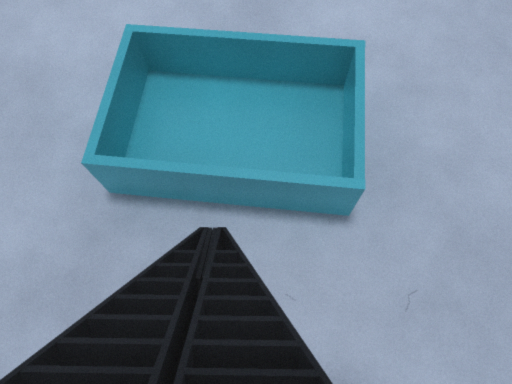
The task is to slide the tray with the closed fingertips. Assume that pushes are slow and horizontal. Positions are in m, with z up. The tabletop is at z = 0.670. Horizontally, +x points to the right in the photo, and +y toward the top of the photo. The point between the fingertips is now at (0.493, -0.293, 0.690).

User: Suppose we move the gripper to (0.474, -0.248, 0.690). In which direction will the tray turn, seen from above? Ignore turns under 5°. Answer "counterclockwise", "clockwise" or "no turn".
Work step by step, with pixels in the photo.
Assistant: The push goes from (214, 246) to (173, 139).
In the photo, it goes mostly up.
The center of mass is at (235, 123). Projected to the push's height, it's at (234, 109).
The push's line passes left of the center of mass.
Pushing up, left of the center of mass, turns it clockwise.
Answer: clockwise
